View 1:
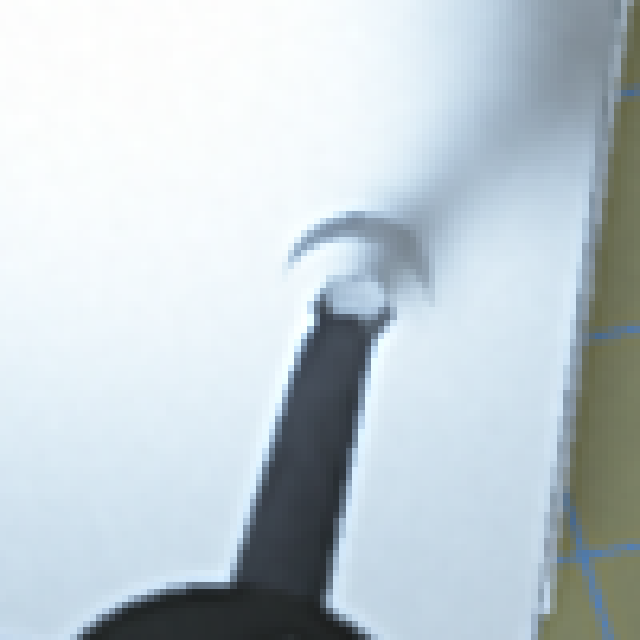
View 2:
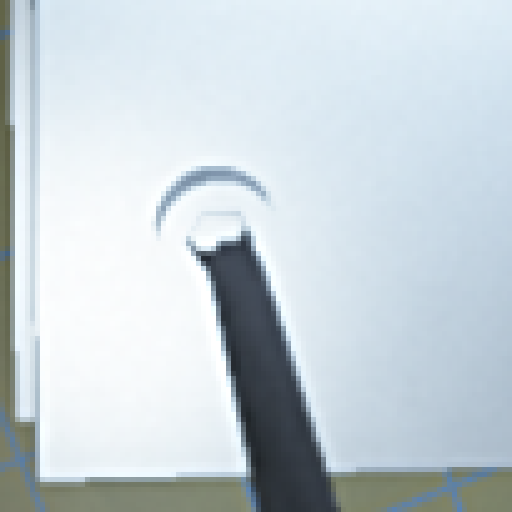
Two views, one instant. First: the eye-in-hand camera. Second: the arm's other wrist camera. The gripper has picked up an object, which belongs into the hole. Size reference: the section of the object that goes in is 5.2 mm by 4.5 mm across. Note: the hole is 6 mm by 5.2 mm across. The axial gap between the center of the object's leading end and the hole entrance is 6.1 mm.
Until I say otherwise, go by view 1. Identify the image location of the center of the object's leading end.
(337, 342)

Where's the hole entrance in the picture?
(351, 312)

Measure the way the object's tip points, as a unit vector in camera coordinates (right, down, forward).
[0.19, -0.21, 0.96]

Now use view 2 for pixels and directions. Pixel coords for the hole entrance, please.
(220, 241)

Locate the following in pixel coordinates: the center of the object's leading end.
(233, 261)

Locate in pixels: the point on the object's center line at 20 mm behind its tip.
(258, 358)

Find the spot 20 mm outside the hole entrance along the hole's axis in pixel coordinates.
(243, 313)

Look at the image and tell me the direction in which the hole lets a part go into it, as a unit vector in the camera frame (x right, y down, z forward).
[-0.19, -0.30, 0.94]

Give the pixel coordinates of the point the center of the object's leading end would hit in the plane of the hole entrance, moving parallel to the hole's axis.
(227, 241)

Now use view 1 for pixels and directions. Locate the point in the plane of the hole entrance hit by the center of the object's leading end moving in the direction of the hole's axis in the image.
(343, 311)

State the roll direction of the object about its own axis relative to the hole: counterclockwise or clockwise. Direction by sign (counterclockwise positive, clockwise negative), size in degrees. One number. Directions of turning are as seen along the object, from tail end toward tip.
3

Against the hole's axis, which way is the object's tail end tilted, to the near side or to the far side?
near side
